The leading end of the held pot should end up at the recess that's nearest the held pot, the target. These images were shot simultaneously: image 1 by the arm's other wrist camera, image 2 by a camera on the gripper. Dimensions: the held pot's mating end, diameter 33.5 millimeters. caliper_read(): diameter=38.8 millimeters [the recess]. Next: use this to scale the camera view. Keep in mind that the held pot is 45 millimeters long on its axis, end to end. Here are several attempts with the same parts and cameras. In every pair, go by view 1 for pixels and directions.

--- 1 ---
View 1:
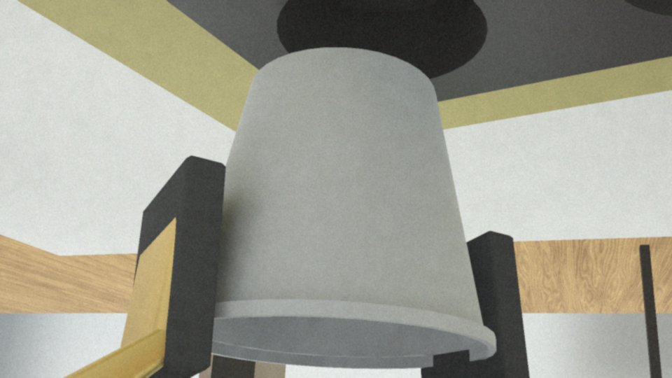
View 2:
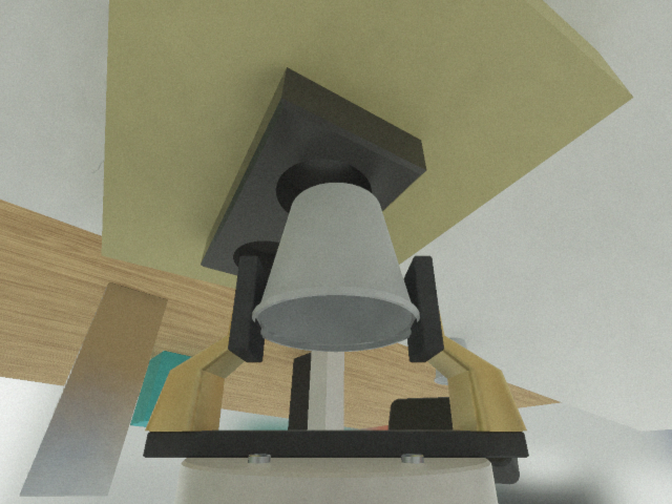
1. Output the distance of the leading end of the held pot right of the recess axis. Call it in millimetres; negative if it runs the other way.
-6.4

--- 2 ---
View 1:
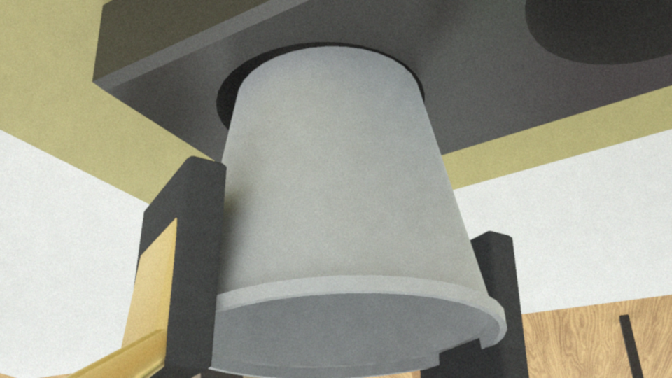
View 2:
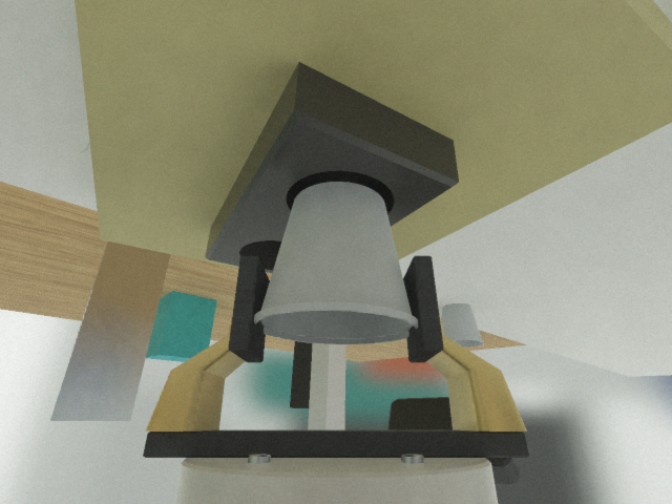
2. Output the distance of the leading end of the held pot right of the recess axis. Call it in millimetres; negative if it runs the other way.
1.4

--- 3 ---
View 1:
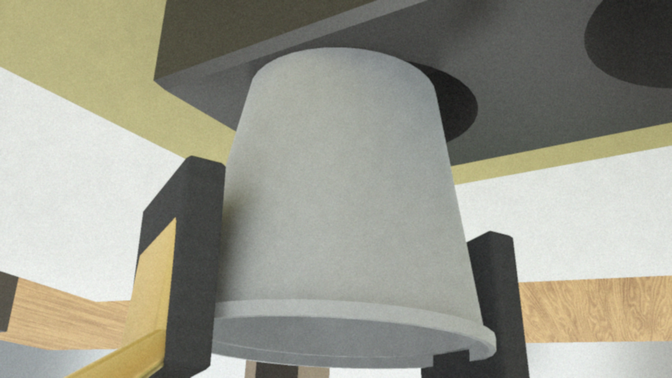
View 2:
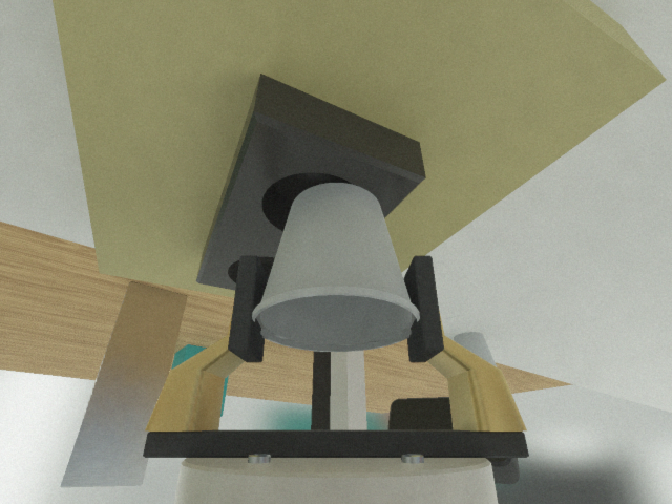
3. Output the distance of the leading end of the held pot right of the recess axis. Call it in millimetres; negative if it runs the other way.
-5.8

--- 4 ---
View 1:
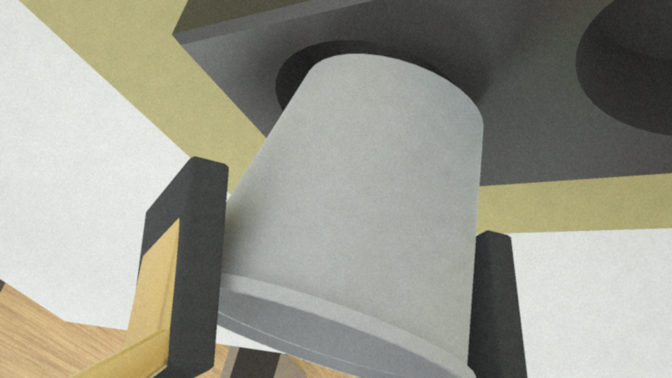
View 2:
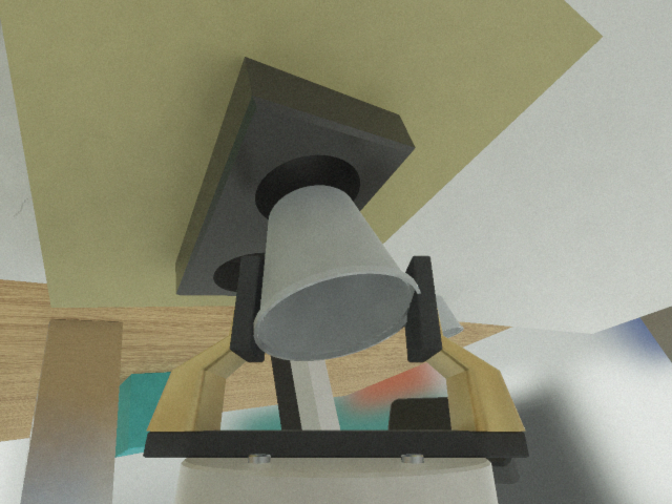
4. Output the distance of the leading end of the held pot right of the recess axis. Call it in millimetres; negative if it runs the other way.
4.1

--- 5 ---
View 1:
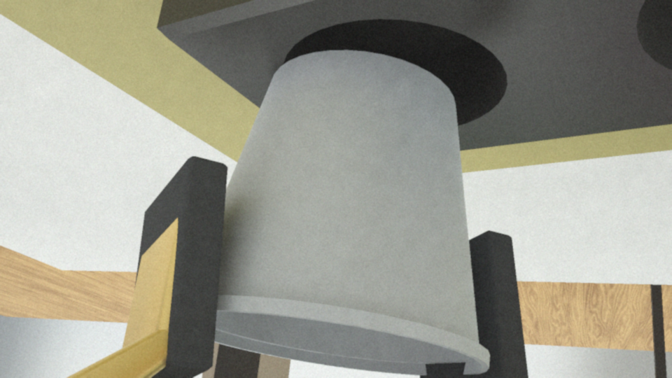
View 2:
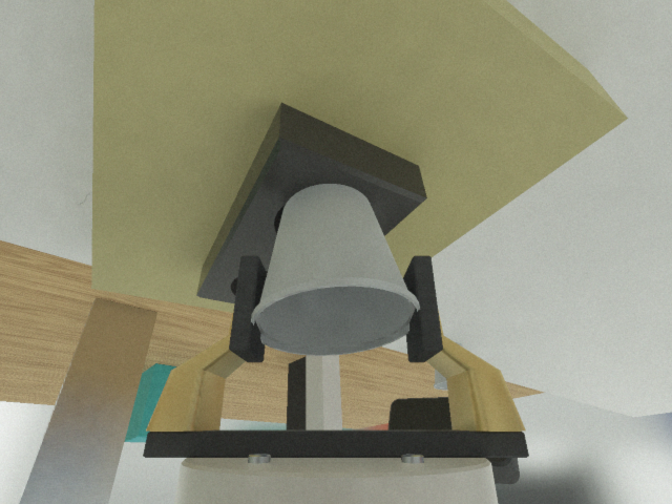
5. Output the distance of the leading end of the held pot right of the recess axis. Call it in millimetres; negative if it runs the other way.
-5.2

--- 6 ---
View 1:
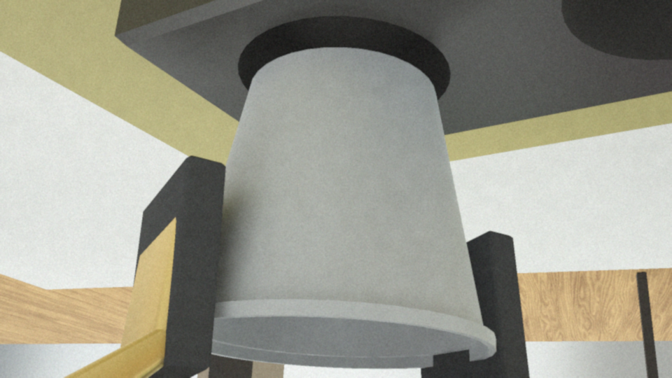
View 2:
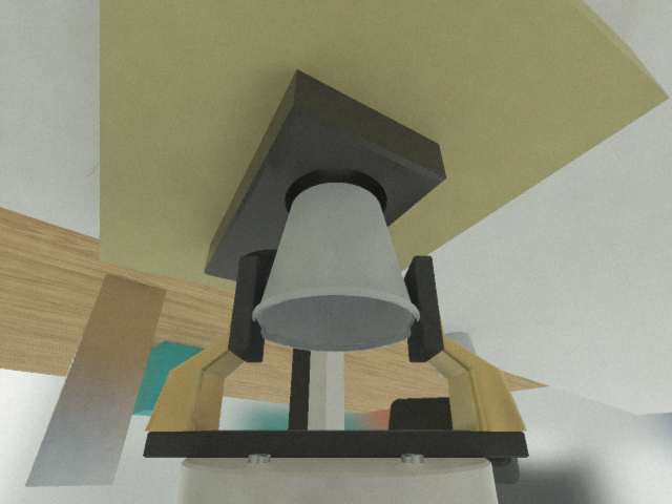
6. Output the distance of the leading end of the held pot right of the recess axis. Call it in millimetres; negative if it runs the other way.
0.0
